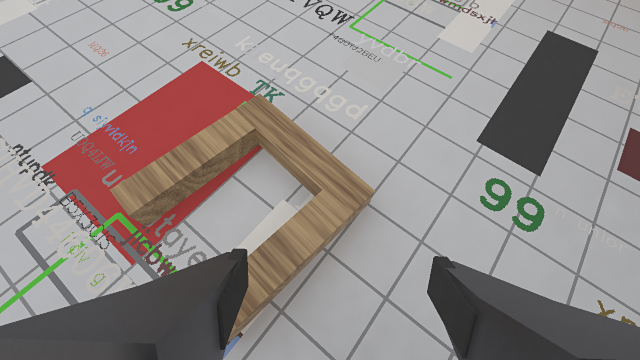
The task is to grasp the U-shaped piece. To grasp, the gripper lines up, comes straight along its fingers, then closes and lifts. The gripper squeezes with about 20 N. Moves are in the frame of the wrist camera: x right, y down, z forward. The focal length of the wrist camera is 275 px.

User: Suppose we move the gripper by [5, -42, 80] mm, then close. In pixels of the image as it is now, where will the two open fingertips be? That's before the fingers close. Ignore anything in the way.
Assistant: [286, 166] and [388, 171]

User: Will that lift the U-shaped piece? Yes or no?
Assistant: No

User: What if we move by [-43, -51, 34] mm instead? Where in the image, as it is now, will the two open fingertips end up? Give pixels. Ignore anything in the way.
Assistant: [180, 145] and [317, 150]

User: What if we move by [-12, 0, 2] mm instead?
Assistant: [217, 266] and [396, 273]

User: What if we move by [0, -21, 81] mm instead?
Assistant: [279, 197] and [381, 202]

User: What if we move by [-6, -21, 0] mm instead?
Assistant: [231, 211] and [413, 218]

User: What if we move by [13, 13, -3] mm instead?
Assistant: [281, 306] and [468, 313]

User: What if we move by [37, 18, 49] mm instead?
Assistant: [336, 272] and [459, 276]
